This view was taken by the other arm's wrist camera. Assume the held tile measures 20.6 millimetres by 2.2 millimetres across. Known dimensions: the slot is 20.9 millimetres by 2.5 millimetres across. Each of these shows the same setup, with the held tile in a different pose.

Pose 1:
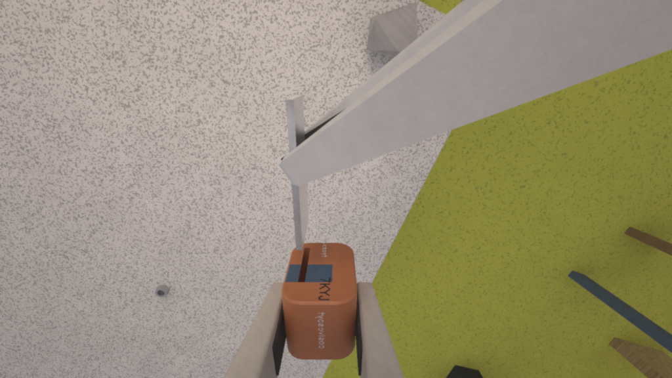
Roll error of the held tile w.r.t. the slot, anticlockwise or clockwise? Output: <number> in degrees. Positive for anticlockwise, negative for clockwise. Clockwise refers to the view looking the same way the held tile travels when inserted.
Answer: 0.0
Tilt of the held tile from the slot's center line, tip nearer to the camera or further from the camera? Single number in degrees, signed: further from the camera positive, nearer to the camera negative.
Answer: 0.0
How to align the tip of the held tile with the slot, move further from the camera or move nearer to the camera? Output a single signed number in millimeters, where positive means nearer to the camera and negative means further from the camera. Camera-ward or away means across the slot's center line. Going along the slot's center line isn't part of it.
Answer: 0
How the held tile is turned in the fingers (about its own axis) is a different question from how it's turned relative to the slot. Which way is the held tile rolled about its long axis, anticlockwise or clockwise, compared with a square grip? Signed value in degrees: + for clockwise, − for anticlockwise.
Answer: 0.0
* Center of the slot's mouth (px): [304, 263]
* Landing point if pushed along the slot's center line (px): [304, 263]
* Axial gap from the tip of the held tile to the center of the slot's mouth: 13 mm

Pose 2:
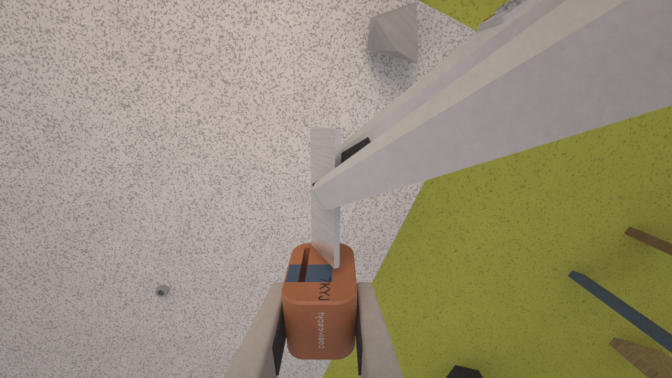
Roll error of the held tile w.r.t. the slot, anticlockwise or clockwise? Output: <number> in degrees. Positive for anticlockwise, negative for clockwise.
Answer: 28.1
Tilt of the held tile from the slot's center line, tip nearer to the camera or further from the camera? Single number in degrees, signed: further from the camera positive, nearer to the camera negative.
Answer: -8.0
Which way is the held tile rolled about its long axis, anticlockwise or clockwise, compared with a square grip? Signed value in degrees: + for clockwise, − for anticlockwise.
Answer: -28.0
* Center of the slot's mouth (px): [304, 263]
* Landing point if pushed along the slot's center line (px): [324, 263]
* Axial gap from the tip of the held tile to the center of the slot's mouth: 4 mm

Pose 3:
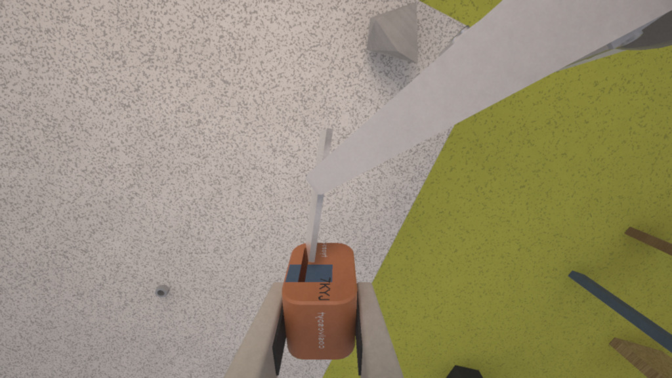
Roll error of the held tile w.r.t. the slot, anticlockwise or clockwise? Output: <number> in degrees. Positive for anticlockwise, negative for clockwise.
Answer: 9.0
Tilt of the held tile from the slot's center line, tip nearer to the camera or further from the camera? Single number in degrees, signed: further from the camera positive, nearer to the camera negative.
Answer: -12.9
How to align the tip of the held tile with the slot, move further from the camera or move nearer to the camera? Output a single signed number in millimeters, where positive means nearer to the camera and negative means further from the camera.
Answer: 4
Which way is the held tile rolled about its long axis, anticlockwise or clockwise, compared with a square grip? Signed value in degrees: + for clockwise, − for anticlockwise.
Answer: -10.5
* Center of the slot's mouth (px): [304, 263]
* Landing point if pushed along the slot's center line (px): [309, 256]
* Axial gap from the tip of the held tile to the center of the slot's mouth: 2 mm

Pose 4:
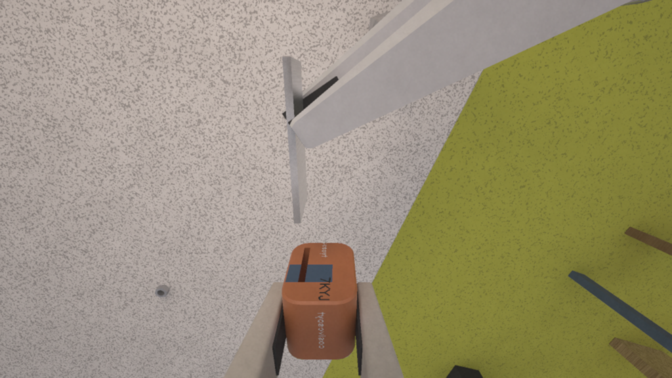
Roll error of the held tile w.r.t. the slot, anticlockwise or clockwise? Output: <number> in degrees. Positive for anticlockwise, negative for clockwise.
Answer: 0.0
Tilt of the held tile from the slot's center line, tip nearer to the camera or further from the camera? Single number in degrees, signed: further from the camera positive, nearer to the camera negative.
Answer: 0.1
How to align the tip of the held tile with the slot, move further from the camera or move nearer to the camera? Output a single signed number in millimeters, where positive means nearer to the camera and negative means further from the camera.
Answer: 0
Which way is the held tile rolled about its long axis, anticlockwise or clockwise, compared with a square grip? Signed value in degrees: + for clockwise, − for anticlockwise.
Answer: 15.3
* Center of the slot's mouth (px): [304, 263]
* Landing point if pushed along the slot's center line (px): [304, 263]
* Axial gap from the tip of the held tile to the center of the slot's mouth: 24 mm

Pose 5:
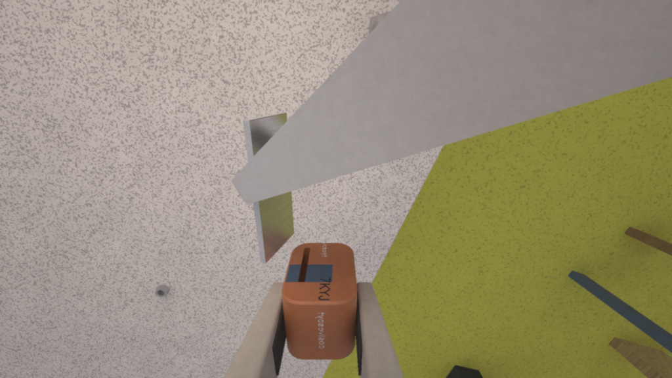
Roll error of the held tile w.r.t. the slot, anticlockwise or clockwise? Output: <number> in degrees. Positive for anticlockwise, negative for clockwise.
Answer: -19.6
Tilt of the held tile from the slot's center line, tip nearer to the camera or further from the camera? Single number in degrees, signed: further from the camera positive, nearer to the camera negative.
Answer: 0.0
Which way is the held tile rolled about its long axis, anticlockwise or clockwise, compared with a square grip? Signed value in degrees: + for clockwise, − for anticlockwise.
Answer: 0.0
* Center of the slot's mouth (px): [304, 263]
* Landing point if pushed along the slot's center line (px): [280, 263]
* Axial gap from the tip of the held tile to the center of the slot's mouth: 8 mm

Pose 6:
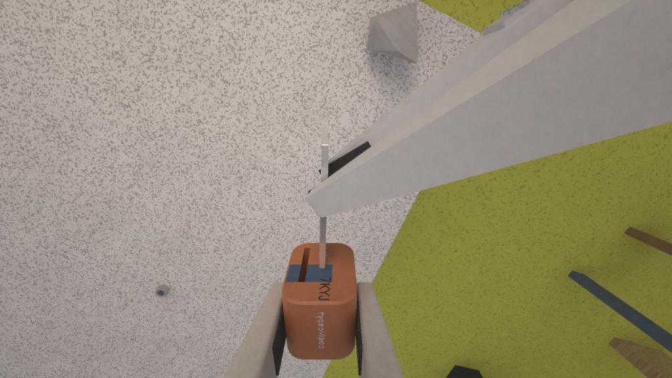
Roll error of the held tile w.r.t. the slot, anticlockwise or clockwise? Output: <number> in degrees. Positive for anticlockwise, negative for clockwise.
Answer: 3.0
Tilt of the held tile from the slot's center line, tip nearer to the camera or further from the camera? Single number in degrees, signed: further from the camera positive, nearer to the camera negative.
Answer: 3.8
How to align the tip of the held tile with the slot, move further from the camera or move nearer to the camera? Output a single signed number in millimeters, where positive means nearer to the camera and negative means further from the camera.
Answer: 6
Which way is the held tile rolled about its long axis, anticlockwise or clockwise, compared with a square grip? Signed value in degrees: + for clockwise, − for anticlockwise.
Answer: -8.4
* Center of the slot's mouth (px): [304, 263]
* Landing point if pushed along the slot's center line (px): [322, 252]
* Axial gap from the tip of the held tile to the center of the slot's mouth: 1 mm

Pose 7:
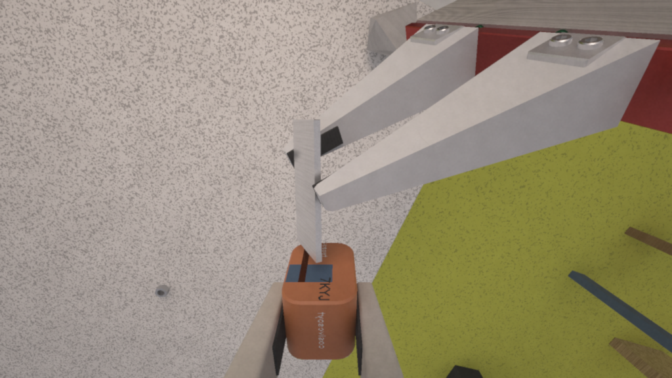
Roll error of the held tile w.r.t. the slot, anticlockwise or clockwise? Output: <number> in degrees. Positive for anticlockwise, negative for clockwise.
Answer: 27.1
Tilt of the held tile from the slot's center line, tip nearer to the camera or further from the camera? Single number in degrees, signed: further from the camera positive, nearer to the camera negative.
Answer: -7.6
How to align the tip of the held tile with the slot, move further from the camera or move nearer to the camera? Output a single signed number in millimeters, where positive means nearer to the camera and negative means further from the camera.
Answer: 0
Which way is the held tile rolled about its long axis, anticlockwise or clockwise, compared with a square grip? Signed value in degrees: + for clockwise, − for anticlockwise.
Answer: 1.9
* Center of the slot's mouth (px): [304, 263]
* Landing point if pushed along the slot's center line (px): [309, 263]
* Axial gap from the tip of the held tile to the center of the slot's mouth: 6 mm

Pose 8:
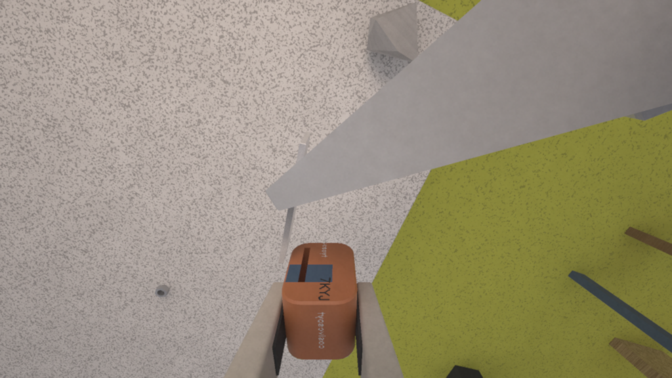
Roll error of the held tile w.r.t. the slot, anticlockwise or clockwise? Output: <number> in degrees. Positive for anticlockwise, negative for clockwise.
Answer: 1.1
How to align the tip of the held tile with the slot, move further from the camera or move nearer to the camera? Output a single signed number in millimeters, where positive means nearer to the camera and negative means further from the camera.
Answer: 11
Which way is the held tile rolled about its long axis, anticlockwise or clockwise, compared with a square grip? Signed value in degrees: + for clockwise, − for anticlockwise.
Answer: -21.7
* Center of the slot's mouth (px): [304, 263]
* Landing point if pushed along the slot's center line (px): [285, 248]
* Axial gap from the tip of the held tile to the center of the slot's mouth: 0 mm
